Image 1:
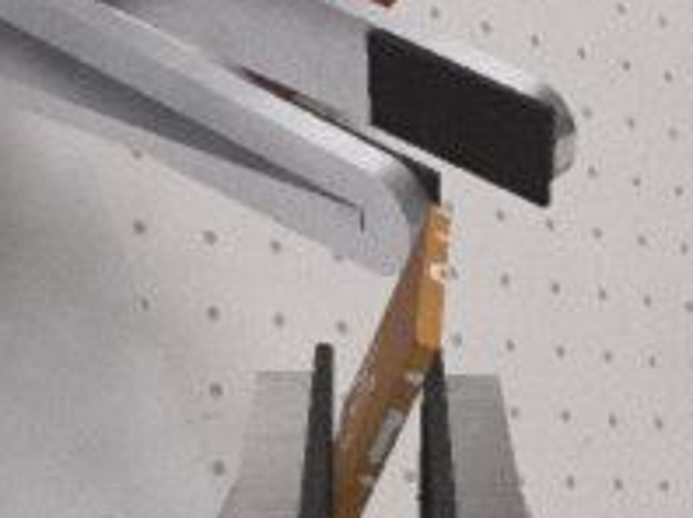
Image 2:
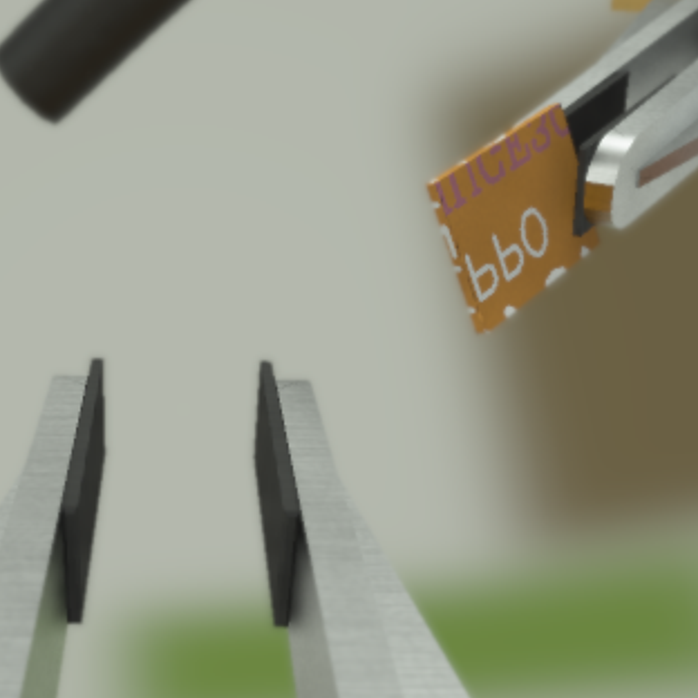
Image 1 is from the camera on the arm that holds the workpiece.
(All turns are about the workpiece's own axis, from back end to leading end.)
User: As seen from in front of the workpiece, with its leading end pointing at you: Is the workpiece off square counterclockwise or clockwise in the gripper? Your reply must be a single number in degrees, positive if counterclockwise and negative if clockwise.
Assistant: +21
